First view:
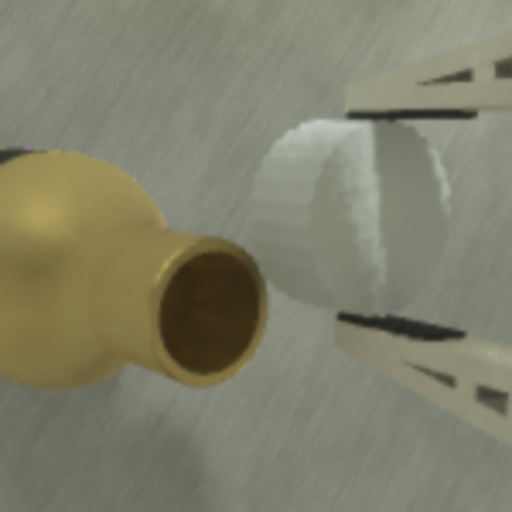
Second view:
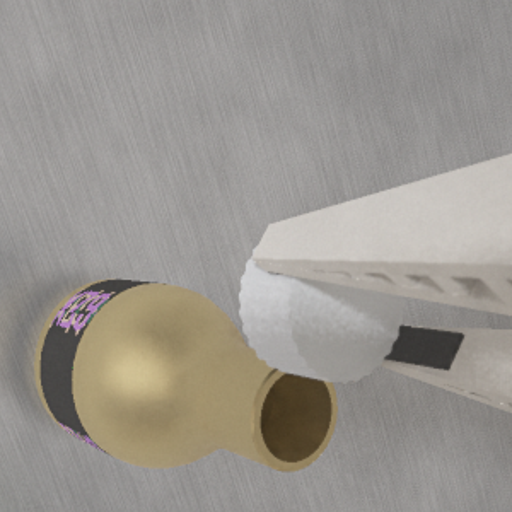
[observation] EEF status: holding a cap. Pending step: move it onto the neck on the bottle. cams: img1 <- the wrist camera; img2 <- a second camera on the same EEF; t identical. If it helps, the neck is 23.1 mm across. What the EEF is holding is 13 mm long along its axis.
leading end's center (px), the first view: (319, 212)
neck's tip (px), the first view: (211, 313)
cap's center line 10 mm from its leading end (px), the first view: (367, 217)
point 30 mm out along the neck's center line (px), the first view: (357, 354)
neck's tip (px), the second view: (297, 415)
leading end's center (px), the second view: (297, 298)
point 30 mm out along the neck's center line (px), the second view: (425, 453)
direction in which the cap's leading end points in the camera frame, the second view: [-0.48, -0.05, 0.88]
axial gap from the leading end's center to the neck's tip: 2.5 mm
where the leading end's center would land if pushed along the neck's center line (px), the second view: (288, 297)
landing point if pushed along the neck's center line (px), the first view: (308, 211)
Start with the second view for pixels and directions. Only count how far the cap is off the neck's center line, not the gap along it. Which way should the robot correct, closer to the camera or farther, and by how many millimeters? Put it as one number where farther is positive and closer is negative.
+8.0 mm
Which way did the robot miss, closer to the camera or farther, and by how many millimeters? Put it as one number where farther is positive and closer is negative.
-8.0 mm
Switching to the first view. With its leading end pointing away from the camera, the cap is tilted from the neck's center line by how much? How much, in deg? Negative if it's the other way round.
-1
